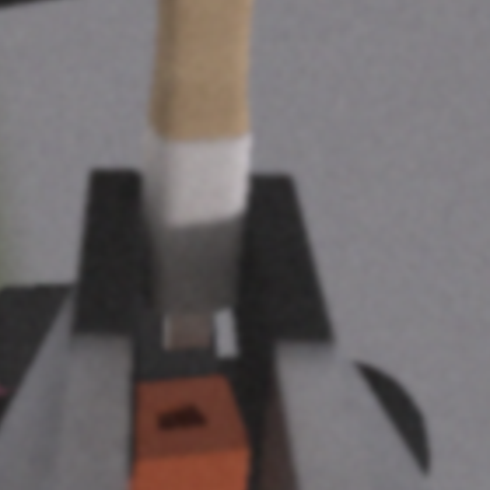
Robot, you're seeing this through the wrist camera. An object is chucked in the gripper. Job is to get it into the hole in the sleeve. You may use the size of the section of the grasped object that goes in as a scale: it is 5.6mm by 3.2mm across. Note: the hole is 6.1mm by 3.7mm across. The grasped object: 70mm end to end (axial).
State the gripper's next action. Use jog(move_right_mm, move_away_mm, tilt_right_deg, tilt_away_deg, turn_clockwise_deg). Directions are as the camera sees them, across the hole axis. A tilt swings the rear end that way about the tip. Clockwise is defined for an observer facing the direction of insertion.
jog(0.0, -3.2, 0, 0, 0)
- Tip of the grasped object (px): (184,338)
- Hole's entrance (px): (180,416)
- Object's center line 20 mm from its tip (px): (192,194)
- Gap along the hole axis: 8.8 mm
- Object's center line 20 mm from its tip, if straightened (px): (193,194)
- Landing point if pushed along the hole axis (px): (181,396)
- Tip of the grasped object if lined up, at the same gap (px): (183,357)
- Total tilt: 0°
